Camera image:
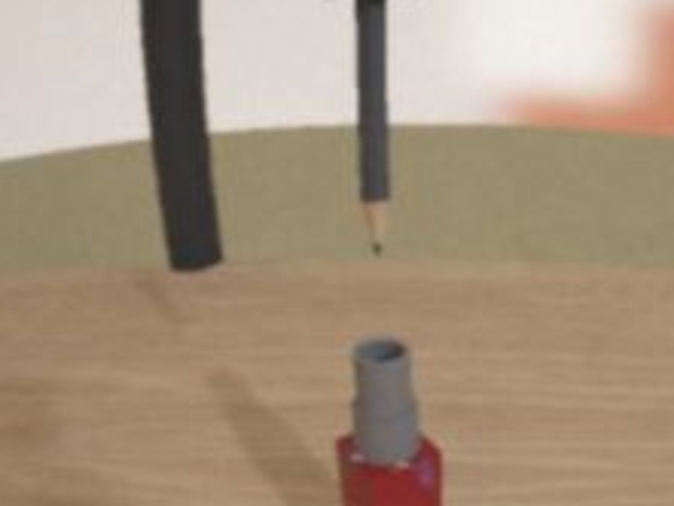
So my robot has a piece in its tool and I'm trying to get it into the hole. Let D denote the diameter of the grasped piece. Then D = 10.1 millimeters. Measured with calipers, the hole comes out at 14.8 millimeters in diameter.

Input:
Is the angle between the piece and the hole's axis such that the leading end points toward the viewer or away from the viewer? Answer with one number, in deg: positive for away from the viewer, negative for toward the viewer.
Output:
0
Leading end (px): (377, 255)
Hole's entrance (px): (381, 349)
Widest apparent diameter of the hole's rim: 45 px
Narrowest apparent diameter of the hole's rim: 22 px
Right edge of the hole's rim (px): (403, 348)
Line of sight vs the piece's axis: 69°
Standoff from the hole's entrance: 33 mm
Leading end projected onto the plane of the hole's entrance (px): (382, 350)
